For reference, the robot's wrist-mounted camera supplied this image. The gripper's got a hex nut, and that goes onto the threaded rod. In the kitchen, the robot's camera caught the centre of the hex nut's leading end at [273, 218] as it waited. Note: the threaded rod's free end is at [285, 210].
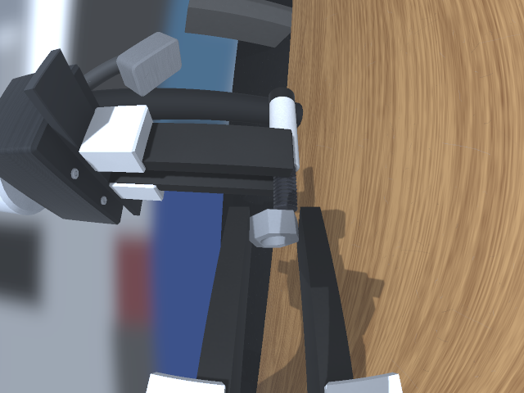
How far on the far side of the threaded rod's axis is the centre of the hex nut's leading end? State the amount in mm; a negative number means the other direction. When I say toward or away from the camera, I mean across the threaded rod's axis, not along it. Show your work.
Leading end at [273, 218], threaded rod at [285, 210]
Gap along the axis ≈ 7.2 mm
Pushed straight on, it lands at [273, 202]
Its miss has a component of 7.2 px to the near side
Scale that way ≈ 0.77 px/mm
Offset = 7.2 / 0.77 = 9.4 mm
Answer: -9.4
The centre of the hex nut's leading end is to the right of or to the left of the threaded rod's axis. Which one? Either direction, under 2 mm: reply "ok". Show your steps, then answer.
Leading end at [273, 218], threaded rod at [285, 210]
Gap along the axis ≈ 7.2 mm
Pushed straight on, it lands at [273, 202]
Its miss has a component of 12.0 px left
Scale that way ≈ 2.18 px/mm
Offset = 12.0 / 2.18 = 5.5 mm
Answer: left
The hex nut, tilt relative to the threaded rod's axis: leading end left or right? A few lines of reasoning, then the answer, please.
Leading end at [273, 218]
10 mm back along its center line: [275, 240]
If it were straight, that would be at [273, 241]
The difference has a component of 2.0 px right
At about 2.4 px/mm, that's 2.0 / 2.4 = 0.8 mm
Its rear end leans asin(0.8 / 10) = 5° that way, so its leading end points left
Answer: left
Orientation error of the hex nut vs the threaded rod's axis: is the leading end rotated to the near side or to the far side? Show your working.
If it were straight, the hex nut would be seen about 72° from end-on
It's seen about 68° from end-on
Its rear end leans 72 - 68 = 4° to the near side, so its leading end points to the far side
Answer: far side
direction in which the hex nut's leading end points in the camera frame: [-0.06, -0.89, 0.46]
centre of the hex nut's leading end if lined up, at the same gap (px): [285, 224]
